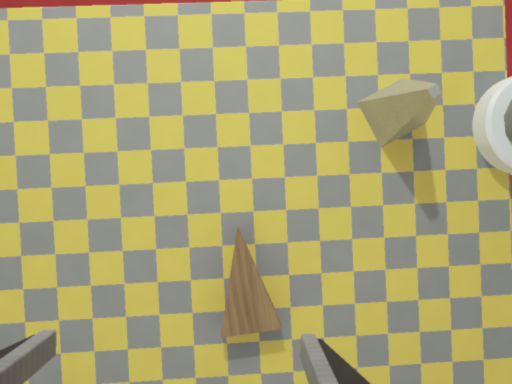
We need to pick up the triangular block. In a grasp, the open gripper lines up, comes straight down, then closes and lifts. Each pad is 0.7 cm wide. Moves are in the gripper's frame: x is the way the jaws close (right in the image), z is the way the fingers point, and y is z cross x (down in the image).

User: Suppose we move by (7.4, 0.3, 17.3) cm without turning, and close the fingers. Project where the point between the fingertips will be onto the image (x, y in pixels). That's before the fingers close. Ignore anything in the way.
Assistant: (299, 259)

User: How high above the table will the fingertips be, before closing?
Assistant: 0.7 cm

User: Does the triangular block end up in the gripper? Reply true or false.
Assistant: false
